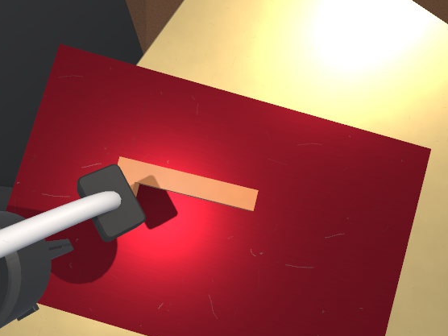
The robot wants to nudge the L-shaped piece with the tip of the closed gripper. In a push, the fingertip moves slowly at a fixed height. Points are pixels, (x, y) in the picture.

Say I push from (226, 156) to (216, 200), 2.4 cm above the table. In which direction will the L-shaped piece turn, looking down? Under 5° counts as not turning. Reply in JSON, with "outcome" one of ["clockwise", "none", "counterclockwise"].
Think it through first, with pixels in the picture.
In the picture, it goes mostly down.
The center of mass is at (169, 189).
The push's line passes right of the center of mass.
Pushing down, right of the center of mass, turns it clockwise.
Answer: {"outcome": "clockwise"}
